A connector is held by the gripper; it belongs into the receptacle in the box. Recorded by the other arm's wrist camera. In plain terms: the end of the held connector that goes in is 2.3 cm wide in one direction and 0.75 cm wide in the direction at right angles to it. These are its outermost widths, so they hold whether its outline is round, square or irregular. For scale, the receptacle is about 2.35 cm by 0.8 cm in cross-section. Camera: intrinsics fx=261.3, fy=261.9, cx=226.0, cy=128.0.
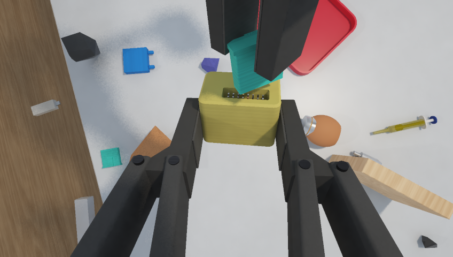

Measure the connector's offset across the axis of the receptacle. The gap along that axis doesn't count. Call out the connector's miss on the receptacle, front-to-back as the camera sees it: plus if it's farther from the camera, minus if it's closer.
+1.3 mm
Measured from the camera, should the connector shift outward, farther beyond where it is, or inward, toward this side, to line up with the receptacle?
Inward
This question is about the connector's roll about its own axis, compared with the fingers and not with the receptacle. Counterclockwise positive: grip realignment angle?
+25°
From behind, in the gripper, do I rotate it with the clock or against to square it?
against
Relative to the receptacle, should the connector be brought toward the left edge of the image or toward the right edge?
It should be brought toward the left edge.
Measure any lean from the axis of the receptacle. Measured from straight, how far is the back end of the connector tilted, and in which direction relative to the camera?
5°, toward the camera
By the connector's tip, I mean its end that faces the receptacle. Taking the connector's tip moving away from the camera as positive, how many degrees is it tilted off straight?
5°
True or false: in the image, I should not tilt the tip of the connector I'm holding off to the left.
False
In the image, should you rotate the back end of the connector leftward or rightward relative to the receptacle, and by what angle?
Rightward, 6°
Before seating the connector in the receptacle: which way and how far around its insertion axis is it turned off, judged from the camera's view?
counterclockwise 29°
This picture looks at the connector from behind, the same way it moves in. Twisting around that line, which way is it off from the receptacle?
Counterclockwise.
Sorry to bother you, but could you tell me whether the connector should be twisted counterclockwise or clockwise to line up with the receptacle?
Clockwise
